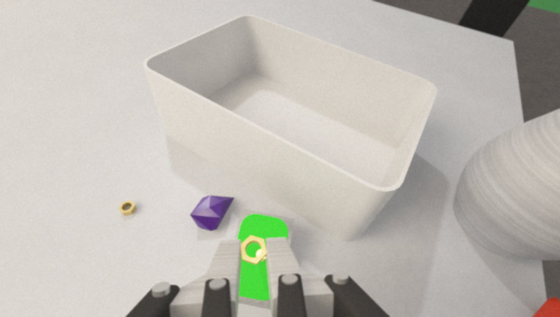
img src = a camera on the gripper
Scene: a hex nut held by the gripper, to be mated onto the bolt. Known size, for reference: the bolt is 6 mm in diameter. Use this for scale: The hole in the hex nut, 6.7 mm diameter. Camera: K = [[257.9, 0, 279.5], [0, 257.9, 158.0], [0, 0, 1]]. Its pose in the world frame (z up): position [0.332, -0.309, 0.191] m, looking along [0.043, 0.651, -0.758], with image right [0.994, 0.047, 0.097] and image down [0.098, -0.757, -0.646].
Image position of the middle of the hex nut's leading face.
(253, 251)
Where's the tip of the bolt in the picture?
(261, 254)
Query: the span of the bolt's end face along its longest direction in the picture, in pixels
11 px
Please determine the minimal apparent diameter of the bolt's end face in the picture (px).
10 px
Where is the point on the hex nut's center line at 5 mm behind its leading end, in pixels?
(253, 249)
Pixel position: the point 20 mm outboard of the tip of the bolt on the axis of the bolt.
(260, 252)
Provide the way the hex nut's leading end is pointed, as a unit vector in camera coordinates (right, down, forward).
[-0.05, 0.49, 0.87]
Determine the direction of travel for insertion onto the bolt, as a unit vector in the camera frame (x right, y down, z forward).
[-0.04, 0.39, 0.92]
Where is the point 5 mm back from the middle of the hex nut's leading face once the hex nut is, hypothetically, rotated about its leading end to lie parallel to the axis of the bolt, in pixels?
(253, 250)
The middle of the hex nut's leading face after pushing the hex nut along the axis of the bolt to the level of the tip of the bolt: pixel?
(257, 255)
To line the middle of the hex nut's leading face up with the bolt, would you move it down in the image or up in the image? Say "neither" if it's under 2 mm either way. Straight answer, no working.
neither
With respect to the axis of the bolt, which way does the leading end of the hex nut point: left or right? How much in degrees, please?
0°
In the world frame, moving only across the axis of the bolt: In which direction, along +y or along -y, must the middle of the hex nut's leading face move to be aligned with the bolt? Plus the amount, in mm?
+y, 1 mm
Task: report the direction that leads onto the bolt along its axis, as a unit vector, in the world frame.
[0.03, 0.30, -0.95]
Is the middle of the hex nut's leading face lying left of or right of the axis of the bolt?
left
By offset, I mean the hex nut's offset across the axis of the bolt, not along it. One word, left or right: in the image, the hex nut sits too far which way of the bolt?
left
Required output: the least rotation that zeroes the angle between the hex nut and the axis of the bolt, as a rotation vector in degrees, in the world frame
[6, 0, 0]
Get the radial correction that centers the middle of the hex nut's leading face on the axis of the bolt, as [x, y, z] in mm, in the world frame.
[2.1, 0.8, 0.3]
